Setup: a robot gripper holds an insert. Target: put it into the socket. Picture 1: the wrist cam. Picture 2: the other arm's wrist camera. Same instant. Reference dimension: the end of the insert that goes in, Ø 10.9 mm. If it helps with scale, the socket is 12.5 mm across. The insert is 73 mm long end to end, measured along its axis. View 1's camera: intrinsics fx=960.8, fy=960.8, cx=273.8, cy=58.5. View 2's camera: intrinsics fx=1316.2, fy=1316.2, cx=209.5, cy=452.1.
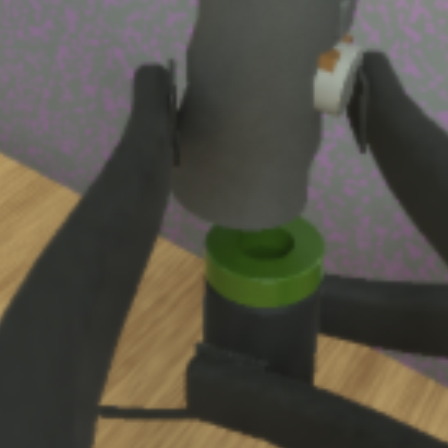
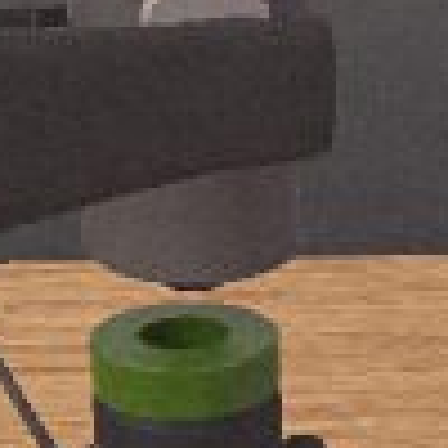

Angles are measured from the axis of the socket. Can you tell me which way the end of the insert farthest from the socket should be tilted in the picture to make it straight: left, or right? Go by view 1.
Left
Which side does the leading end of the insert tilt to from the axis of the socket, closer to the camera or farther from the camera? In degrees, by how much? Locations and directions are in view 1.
2.3° farther
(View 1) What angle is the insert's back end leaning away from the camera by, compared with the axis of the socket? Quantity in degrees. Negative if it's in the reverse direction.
-2.3
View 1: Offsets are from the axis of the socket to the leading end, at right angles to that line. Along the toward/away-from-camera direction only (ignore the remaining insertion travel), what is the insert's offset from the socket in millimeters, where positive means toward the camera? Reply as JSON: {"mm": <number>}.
{"mm": -4.9}
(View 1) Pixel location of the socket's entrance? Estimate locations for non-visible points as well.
[265, 241]
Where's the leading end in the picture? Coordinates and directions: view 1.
[233, 206]
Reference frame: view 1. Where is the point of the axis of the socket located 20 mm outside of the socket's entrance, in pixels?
[269, 160]
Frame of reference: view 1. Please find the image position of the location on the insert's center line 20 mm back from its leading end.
[249, 127]
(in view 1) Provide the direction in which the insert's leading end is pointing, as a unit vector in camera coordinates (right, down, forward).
[-0.17, 0.87, 0.46]
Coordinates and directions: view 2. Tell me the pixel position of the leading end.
[193, 274]
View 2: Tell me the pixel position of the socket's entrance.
[184, 332]
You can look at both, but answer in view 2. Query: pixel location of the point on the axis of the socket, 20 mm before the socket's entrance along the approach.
[179, 182]
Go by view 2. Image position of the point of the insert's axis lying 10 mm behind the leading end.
[192, 205]
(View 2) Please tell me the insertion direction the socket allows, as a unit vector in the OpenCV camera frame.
[0.02, 0.90, 0.44]
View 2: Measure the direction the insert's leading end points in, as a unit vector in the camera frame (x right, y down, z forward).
[0.00, 0.83, 0.55]
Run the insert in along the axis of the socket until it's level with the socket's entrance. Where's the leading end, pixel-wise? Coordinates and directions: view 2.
[194, 310]
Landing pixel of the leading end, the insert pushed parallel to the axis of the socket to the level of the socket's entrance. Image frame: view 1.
[233, 226]
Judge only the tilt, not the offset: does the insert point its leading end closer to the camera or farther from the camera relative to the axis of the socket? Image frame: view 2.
Farther
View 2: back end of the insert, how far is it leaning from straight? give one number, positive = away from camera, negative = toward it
-7.6°
